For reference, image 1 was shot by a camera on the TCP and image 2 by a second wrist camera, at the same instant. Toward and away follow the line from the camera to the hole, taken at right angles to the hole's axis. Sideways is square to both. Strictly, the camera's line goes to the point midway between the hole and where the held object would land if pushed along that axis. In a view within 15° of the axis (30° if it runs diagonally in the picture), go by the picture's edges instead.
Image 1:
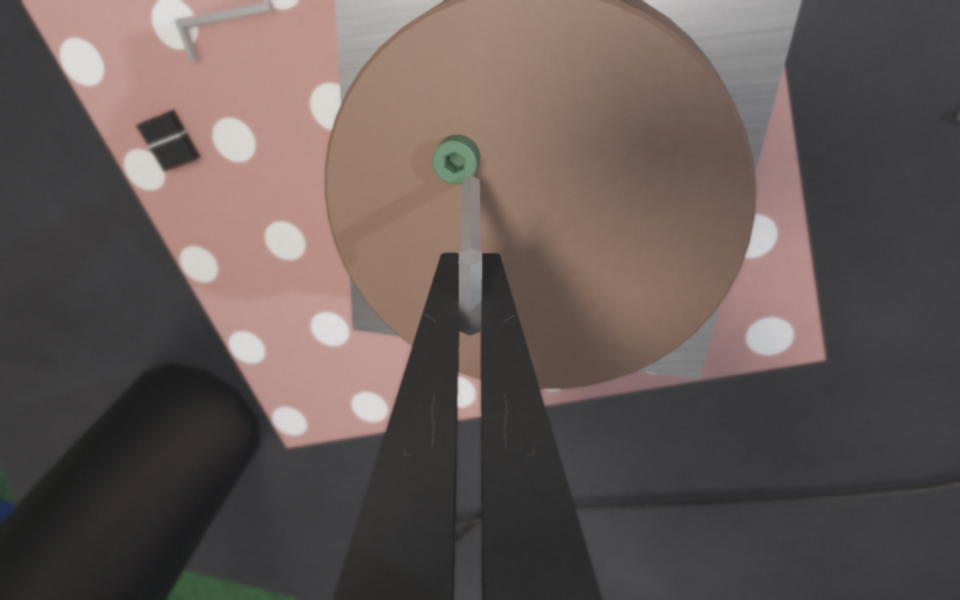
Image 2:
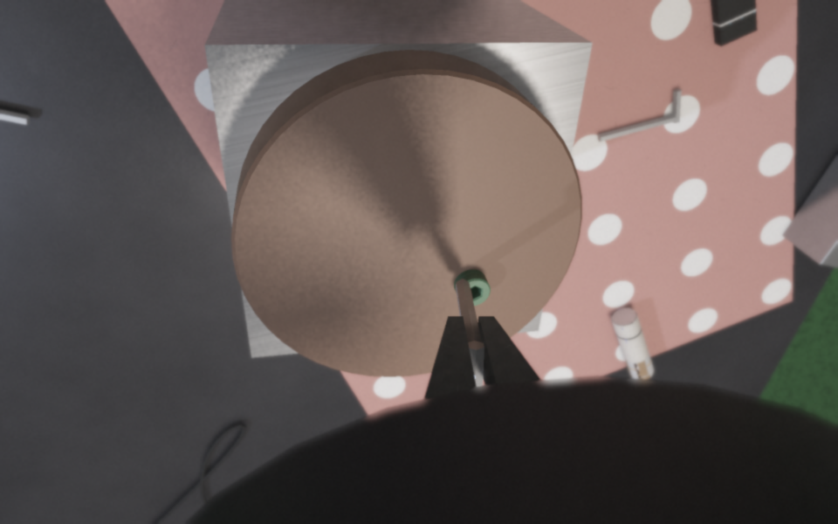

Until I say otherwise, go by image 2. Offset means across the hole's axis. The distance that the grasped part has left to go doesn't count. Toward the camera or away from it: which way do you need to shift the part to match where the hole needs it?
Away
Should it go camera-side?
No.
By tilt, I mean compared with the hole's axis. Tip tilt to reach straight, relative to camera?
17° toward the camera.
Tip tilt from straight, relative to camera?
17° away from the camera.
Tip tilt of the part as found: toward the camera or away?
As found, the tip is tilted 17° away from the camera.
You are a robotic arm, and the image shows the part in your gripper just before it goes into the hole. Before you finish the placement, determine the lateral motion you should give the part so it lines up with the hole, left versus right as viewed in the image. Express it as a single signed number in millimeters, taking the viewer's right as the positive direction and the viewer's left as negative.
+2 mm
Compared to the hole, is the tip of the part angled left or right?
Right.
